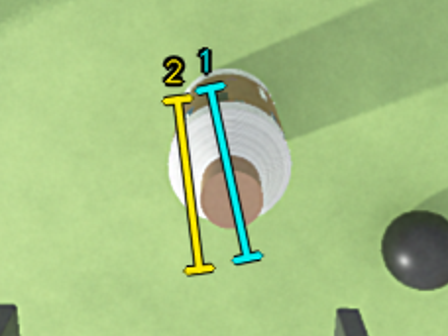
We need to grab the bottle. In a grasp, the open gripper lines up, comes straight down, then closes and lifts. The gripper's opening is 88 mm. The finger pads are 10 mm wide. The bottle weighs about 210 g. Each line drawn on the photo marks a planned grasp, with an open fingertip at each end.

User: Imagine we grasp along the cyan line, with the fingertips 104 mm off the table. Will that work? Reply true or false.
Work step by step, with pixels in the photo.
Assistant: Open fingertips: [210, 88] and [247, 258]
Way in: clear.
The fingers overlap it by 22 mm from their tips.
Width at the pads: 29 mm
Once gripped, the pads press on it about 20° from head-on.
Weight: about 210 g
Center of mass: [228, 142], 0 mm horizontally from the middle of where it's gripped
The pads can hold that.
Answer: true
